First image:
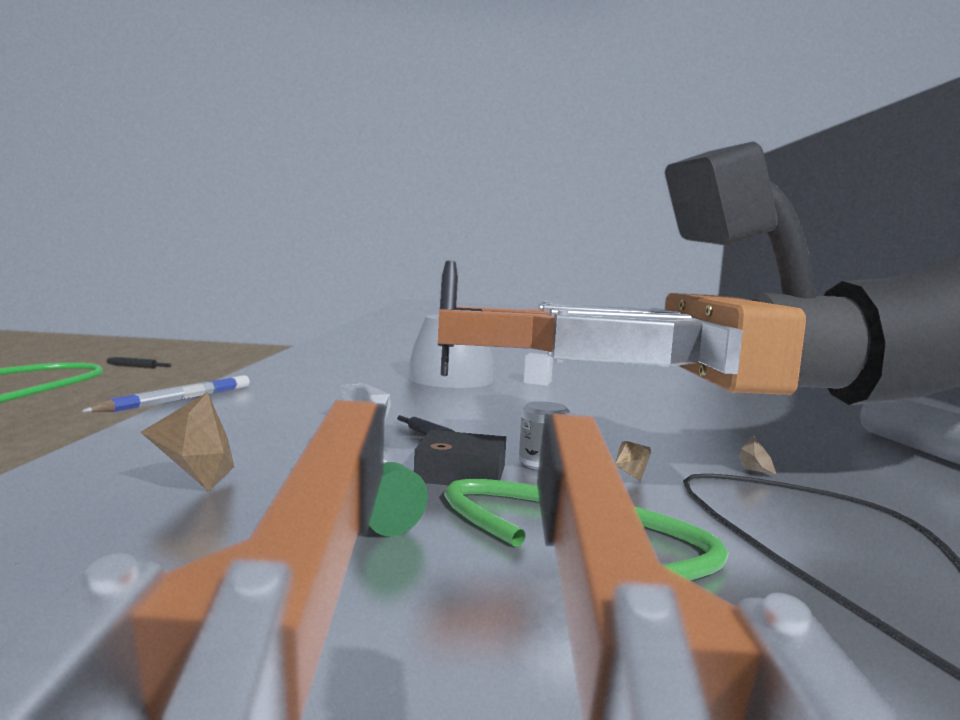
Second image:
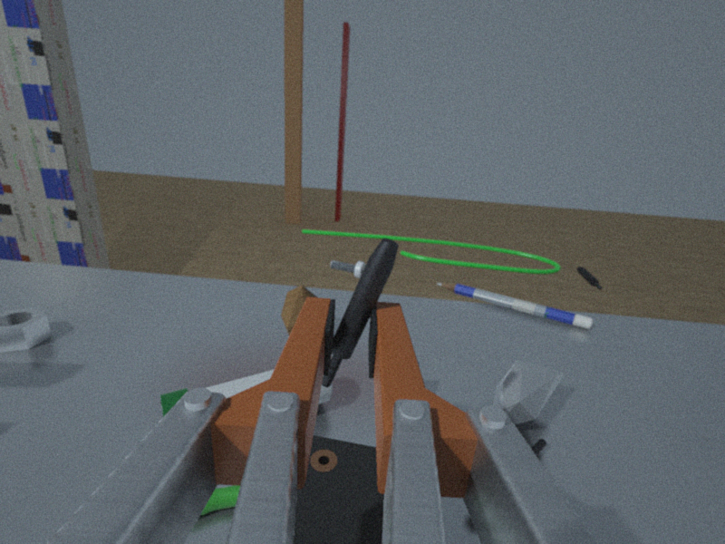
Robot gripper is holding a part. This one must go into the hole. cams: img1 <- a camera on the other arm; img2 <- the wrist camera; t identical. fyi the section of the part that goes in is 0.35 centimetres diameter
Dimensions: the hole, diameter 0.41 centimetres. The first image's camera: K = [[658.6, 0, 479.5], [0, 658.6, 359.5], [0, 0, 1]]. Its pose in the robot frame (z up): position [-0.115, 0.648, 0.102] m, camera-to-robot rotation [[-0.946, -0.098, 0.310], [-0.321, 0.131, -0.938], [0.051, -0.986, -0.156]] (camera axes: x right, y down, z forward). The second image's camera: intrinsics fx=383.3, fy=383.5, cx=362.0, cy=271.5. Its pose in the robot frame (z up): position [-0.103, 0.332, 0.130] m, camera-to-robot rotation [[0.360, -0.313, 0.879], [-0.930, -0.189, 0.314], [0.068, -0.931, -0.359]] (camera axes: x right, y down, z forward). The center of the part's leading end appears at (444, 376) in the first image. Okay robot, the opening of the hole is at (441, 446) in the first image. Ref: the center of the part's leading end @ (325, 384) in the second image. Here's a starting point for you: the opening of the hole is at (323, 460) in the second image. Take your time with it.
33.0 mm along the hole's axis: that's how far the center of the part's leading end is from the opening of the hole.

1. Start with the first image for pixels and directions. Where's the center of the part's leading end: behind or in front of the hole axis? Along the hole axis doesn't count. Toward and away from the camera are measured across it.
in front
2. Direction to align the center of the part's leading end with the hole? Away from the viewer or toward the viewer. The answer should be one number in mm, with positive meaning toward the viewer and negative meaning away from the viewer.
-0.6
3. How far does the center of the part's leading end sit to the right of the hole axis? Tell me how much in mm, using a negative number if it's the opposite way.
-0.1
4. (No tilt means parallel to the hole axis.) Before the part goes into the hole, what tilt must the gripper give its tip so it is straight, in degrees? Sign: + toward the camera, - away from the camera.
-18°
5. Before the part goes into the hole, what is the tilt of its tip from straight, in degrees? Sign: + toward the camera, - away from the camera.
+18°
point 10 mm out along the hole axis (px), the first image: (442, 425)
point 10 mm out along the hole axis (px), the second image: (324, 438)
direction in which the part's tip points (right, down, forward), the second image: [-0.38, 0.86, 0.35]
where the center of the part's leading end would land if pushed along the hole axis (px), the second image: (322, 460)
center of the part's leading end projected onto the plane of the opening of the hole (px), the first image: (440, 446)
